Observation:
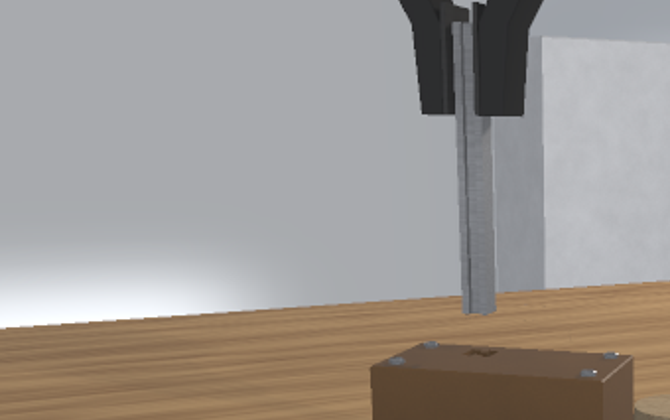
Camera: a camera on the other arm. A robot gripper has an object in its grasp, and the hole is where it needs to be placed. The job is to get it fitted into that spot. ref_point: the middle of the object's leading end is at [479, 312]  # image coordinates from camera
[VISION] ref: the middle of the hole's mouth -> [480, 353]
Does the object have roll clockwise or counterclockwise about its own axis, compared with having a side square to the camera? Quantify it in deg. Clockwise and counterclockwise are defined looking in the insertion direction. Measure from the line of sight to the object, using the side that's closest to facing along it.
Hard to tell from this view: somewhere between 52 deg clockwise and 16 deg clockwise. I'd look again from closer, or from another side.

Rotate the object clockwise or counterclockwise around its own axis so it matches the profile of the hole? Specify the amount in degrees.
Hard to tell from this view: probably between 22 deg clockwise and 13 deg counterclockwise. A closer look or another angle would help.

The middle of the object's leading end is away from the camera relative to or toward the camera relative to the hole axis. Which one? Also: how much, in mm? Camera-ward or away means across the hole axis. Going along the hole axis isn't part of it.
Can't tell exactly from this view: probably between 6 mm toward and 6 mm away. I'd look again from closer, or from another side.
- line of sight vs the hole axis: 78 deg
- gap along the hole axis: 12 mm
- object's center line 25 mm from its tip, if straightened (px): [476, 224]
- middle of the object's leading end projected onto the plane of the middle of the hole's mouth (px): [480, 352]
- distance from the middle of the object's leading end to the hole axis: 0 mm
